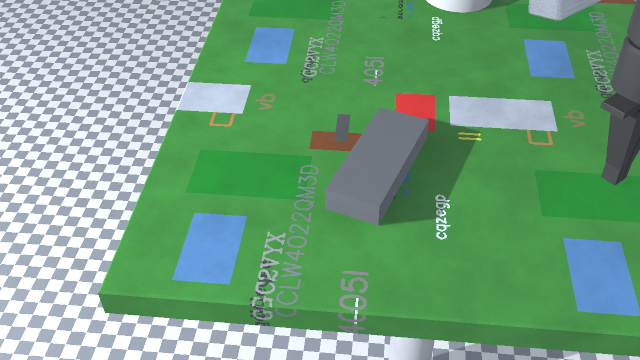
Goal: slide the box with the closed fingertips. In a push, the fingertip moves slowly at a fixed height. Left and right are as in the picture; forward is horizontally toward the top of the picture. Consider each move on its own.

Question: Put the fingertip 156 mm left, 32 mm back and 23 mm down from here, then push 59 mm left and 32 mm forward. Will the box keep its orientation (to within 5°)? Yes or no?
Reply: No

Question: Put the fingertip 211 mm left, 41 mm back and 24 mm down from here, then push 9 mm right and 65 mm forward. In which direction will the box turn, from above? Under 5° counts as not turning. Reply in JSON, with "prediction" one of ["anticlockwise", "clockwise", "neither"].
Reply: {"prediction": "neither"}

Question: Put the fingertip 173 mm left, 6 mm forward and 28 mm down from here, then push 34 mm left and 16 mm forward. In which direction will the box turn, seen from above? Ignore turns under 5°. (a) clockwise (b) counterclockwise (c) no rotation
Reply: a

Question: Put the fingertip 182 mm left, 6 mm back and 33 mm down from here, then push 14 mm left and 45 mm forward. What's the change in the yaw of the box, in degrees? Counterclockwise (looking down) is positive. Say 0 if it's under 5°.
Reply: -21

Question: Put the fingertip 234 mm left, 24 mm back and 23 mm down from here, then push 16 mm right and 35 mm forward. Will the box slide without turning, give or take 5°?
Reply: Yes

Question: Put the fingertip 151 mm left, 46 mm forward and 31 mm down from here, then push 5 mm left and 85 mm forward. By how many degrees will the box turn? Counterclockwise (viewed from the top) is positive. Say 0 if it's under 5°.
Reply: 14

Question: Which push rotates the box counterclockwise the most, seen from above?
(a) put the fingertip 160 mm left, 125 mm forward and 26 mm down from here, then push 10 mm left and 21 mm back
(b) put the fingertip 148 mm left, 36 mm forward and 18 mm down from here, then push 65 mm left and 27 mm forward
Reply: (b)

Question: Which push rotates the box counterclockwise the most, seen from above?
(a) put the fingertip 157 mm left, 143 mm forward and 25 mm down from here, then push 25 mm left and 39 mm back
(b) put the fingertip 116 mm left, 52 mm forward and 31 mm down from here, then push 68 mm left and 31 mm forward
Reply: (b)

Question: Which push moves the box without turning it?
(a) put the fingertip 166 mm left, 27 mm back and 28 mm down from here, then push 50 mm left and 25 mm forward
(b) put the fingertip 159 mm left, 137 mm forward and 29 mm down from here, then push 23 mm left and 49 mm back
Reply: (b)

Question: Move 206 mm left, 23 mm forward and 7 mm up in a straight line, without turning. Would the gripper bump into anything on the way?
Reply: No
